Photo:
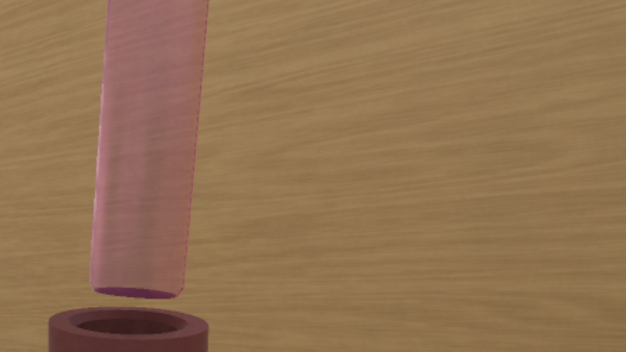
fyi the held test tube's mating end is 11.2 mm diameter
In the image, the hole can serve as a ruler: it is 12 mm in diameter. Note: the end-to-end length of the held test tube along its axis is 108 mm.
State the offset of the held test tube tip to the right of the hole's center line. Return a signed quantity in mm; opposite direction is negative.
1
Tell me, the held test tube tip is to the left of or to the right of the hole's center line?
right
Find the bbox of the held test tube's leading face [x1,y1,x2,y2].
[93, 287, 178, 298]
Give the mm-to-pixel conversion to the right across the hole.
8.6
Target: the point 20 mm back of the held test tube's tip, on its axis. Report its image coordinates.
[148, 124]
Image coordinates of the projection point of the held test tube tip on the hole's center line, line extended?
[126, 295]
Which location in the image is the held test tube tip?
[135, 292]
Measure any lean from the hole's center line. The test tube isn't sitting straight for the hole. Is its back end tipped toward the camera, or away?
Away
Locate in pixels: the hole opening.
[126, 321]
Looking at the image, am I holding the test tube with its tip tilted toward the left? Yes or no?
Yes
